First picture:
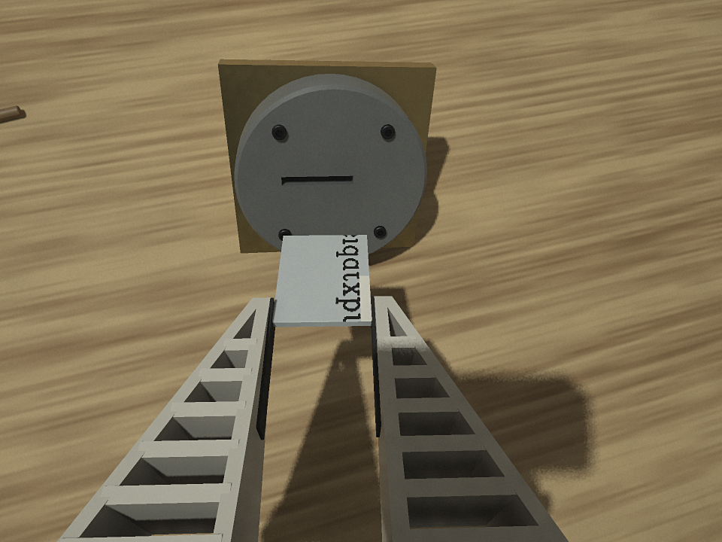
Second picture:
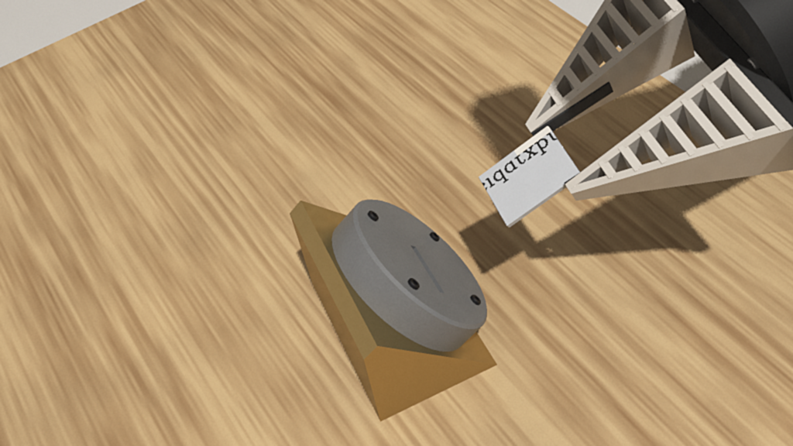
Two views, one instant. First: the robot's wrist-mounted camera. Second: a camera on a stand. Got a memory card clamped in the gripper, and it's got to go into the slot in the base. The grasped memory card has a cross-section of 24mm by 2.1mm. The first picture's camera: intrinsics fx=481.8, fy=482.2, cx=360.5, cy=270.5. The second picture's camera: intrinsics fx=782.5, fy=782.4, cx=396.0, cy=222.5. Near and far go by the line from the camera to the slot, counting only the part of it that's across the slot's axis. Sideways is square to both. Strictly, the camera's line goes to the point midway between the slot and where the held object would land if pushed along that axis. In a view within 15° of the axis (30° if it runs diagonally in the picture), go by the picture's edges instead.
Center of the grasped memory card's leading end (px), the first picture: (325, 237)
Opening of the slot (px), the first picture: (317, 180)
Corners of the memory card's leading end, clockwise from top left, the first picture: (283, 235), (366, 234), (366, 240), (284, 240)
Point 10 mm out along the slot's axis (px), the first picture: (319, 193)
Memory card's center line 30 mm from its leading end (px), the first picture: (322, 317)
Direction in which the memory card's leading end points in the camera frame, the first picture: [-0.03, -0.70, 0.71]
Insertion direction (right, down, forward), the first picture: [-0.14, -0.58, 0.80]
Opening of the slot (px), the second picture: (427, 268)
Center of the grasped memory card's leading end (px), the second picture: (493, 201)
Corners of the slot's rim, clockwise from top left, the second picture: (410, 245), (415, 246), (444, 293), (439, 292)
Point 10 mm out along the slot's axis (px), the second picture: (444, 251)
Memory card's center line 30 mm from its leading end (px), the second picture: (560, 153)
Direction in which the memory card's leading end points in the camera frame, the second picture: [-0.77, 0.57, 0.29]
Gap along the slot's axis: 37.5 mm
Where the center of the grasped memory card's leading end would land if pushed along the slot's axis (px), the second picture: (428, 269)
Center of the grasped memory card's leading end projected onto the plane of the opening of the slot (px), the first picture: (316, 181)
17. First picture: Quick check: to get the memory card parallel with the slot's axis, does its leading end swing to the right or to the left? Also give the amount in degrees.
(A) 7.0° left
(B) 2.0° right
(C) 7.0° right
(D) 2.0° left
A
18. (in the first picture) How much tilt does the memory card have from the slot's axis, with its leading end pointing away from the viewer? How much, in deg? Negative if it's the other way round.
-8.4
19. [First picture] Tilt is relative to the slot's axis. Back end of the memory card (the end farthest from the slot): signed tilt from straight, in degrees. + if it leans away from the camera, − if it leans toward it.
8.4°
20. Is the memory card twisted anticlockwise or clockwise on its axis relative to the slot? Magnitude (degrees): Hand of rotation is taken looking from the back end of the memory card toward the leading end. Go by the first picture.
Anticlockwise, 2.5°
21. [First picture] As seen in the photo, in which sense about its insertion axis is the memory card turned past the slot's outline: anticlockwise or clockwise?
anticlockwise
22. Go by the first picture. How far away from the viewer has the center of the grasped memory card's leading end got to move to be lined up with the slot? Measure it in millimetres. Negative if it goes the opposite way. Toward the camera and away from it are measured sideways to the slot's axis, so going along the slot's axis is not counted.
-0.2
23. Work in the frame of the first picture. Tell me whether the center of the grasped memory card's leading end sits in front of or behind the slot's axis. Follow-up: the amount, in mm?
Behind, 0.2 mm
